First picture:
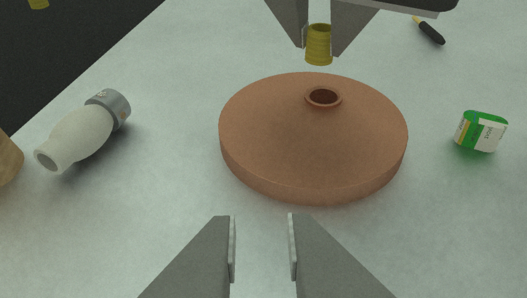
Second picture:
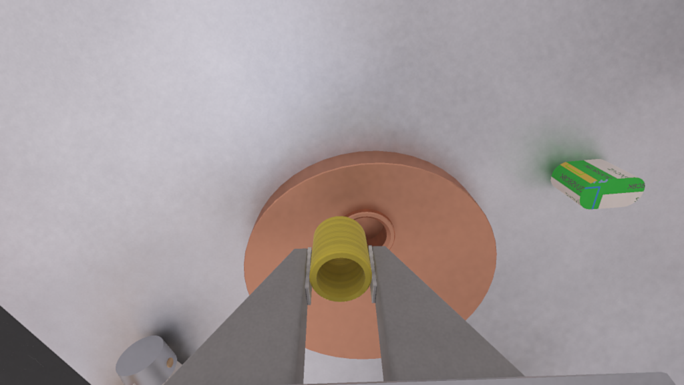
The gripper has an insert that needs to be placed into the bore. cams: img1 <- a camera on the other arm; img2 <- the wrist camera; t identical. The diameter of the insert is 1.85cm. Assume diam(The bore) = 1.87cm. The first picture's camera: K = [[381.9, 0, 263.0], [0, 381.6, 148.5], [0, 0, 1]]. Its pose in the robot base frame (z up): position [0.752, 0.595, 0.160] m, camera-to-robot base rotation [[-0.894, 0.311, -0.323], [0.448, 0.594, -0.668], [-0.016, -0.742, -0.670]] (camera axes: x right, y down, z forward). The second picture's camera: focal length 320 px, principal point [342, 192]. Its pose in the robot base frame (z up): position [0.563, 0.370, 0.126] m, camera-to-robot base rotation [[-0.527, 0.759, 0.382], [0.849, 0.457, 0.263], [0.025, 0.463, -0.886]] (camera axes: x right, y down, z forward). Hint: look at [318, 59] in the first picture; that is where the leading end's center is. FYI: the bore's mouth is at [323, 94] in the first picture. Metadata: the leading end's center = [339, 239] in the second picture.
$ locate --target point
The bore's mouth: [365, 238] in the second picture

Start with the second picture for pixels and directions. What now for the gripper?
Tilt the insert's tail end 5 degrees further from the camera, pivoting on its leading end. Move the insert 9.9 mm to the right and 12.9 mm further from the camera. Then push it straight in.
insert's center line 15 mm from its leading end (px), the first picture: [321, 38]
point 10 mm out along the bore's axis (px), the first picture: [325, 81]
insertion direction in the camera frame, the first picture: [0.02, 0.74, 0.67]
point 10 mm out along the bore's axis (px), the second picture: [367, 253]
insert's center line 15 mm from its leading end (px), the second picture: [340, 264]
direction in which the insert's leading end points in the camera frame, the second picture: [-0.02, -0.39, 0.92]
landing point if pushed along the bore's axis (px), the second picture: [338, 214]
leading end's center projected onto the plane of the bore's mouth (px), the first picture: [316, 81]
